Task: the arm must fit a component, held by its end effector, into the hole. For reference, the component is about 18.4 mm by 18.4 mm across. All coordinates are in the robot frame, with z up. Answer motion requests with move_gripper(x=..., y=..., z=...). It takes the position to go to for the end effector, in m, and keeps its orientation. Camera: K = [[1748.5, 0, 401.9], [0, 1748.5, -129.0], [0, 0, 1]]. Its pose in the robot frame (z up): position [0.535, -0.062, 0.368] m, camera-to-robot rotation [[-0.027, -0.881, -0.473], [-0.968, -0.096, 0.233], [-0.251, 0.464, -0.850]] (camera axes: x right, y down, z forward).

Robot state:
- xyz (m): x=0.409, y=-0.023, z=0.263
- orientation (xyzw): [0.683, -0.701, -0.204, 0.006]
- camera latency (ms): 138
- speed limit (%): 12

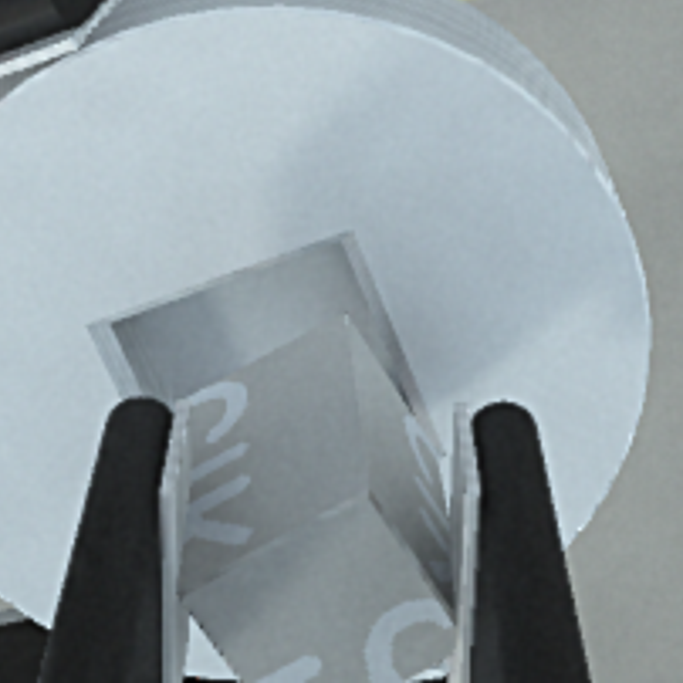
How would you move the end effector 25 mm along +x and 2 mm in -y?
move_gripper(x=0.434, y=-0.025, z=0.263)
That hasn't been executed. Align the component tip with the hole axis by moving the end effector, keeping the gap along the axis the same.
move_gripper(x=0.410, y=-0.019, z=0.264)
